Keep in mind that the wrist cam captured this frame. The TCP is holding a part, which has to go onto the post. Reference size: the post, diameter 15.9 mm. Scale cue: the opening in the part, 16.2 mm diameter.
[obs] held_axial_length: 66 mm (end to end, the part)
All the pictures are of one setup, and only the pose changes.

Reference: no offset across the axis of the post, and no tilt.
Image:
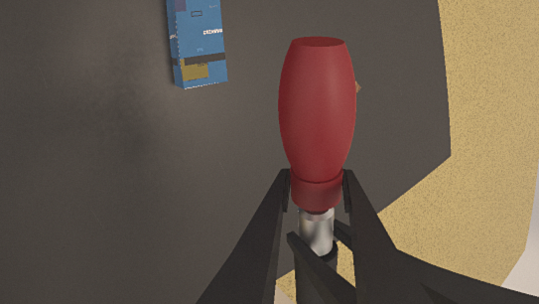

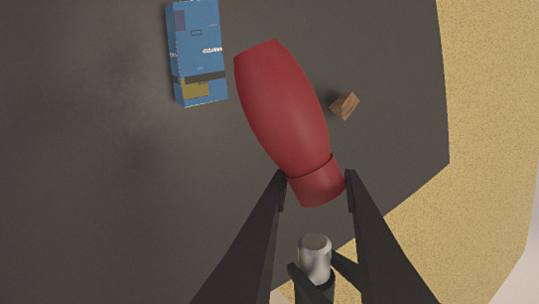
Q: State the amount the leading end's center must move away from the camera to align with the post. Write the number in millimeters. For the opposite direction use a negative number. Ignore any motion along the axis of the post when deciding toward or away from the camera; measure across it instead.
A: -0.7

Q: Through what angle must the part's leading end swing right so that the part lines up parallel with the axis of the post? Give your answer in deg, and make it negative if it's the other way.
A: -25.2

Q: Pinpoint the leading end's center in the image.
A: [323, 194]
